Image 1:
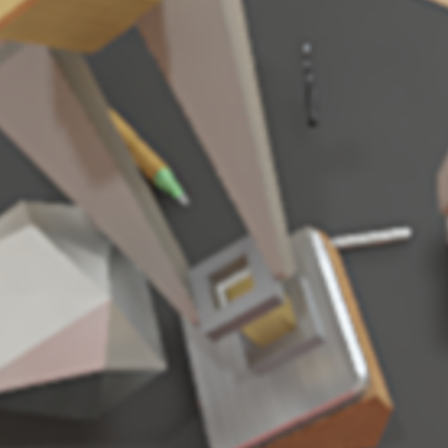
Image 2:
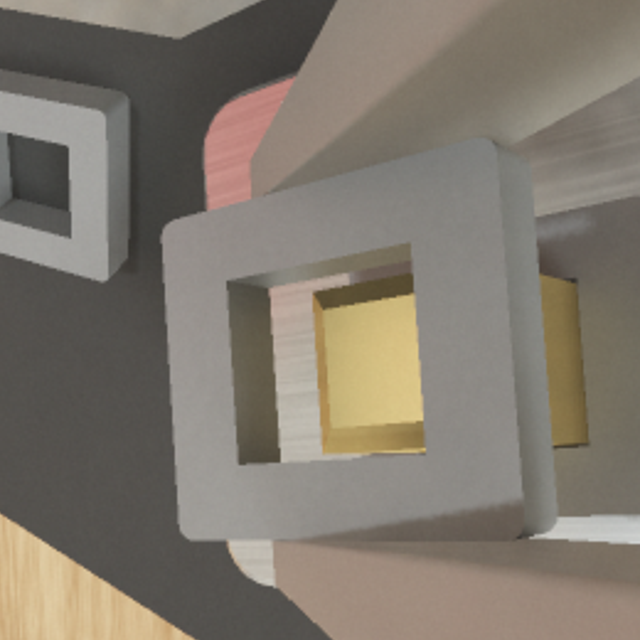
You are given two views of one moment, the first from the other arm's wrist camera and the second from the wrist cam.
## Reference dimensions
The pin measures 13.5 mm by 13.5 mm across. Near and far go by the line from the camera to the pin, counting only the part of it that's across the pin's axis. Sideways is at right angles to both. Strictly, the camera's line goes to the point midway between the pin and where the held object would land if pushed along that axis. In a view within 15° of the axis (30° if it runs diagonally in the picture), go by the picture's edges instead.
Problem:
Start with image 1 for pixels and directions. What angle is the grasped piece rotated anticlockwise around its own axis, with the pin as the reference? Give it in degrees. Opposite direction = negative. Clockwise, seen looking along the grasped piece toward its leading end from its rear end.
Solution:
0
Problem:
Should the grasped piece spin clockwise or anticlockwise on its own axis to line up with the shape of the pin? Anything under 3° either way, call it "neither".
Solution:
neither
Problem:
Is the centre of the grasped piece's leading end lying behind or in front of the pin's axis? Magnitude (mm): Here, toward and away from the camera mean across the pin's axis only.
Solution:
in front, 1 mm
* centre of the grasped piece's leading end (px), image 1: [240, 292]
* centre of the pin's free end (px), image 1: [242, 292]
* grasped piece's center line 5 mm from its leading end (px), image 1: [232, 284]
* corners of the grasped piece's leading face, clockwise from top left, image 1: [198, 281], [268, 240], [286, 304], [213, 344]
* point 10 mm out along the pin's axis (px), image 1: [225, 276]
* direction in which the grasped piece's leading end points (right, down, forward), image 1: [0.56, 0.36, 0.75]
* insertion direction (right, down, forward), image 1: [0.56, 0.34, 0.76]
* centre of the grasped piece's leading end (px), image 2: [359, 364]
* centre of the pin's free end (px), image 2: [384, 361]
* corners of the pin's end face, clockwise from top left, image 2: [323, 310], [443, 288], [452, 418], [330, 428]
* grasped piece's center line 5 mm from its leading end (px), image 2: [327, 361]
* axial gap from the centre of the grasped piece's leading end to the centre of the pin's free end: 2 mm
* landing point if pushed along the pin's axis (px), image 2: [371, 365]
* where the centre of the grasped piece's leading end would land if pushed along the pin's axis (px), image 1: [243, 294]
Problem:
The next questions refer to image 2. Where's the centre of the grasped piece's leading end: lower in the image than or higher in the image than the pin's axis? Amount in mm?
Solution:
0 mm
